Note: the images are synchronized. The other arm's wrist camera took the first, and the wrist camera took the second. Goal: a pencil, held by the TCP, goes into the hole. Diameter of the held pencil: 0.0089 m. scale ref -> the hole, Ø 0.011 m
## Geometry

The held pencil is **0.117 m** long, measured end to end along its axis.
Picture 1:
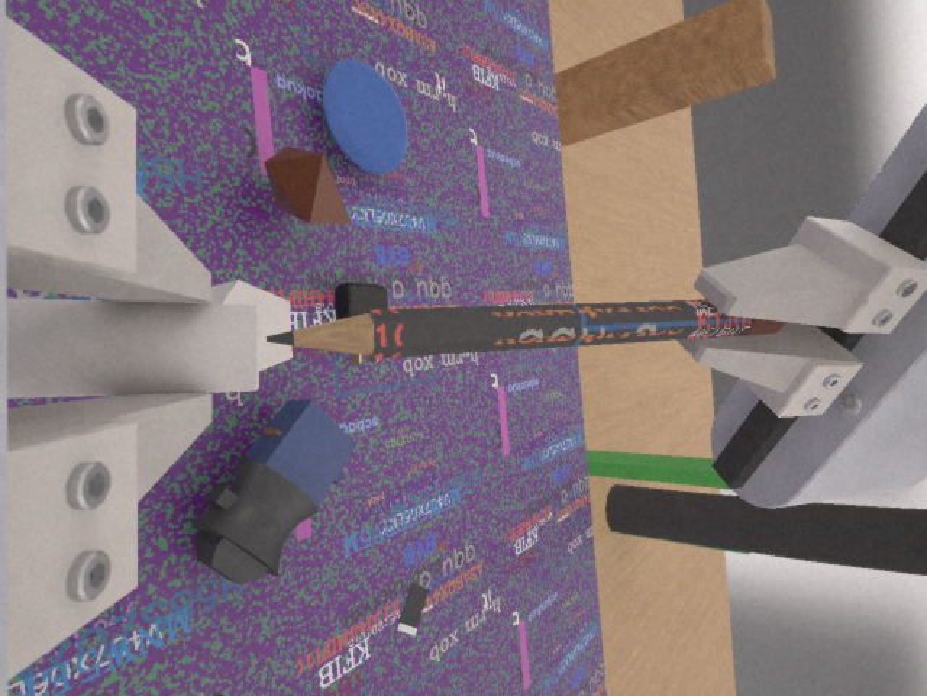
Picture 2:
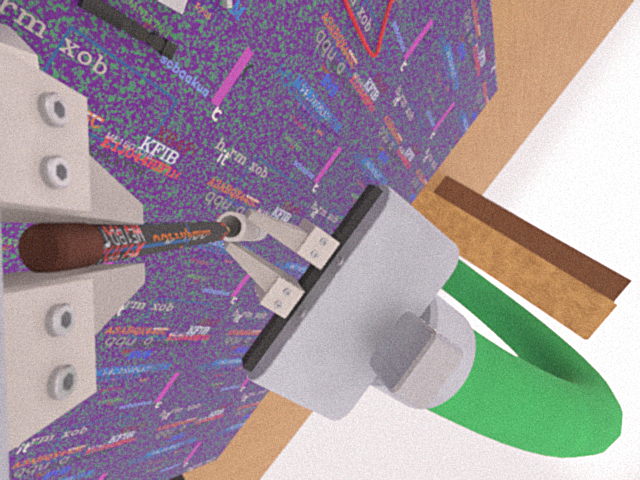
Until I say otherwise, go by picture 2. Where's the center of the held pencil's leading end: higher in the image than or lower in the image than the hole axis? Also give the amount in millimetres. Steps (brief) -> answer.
Leading end at (229, 229), hole at (230, 226)
Gap along the axis ≈ 1.2 mm
Pushed straight in, it lands at (229, 229)
Its miss has a component of 3.3 px toward the bottom of the picture
Scale that way ≈ 2.07 px/mm
Offset = 3.3 / 2.07 = 1.6 mm
=> 1.6 mm lower
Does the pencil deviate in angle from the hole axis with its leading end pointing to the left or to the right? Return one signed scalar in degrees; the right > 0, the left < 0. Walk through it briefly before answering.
Leading end at (229, 229)
50 mm back along its center line: (190, 233)
If it were straight, that would be at (192, 226)
The difference has a component of 2.8 px to the left
At about 2.88 px/mm, that's 2.8 / 2.88 = 1.0 mm
Its back end leans asin(1.0 / 50) = 1° that way, so its leading end points to the right
=> 1
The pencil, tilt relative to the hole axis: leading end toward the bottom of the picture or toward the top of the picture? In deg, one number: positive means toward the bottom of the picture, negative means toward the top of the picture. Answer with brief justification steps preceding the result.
Leading end at (229, 229)
50 mm back along its center line: (190, 233)
If it were straight, that would be at (192, 226)
The difference has a component of 7.3 px toward the bottom of the picture
At about 2.89 px/mm, that's 7.3 / 2.89 = 2.5 mm
Its back end leans asin(2.5 / 50) = 3° that way, so its leading end points toward the top of the picture
=> -3
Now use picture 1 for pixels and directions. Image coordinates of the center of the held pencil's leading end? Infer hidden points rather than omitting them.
(266, 339)
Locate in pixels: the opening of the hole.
(258, 347)
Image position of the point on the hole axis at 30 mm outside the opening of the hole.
(427, 347)
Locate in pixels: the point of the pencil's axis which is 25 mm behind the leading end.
(409, 332)
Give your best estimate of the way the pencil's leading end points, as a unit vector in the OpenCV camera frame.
[-0.93, 0.06, -0.36]
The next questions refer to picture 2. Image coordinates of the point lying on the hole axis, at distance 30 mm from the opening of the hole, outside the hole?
(211, 224)
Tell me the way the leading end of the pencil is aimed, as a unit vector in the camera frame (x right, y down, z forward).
[0.03, -0.06, 1.00]
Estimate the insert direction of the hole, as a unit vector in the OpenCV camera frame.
[0.01, 0.00, 1.00]
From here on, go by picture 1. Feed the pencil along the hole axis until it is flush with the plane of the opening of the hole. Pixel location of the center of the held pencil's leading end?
(258, 339)
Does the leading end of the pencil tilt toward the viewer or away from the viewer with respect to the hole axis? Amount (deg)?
1 deg away
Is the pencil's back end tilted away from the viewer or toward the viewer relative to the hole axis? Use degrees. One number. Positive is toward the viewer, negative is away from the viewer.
1
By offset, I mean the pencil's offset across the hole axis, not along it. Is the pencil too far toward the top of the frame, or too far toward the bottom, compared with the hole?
Too far toward the top
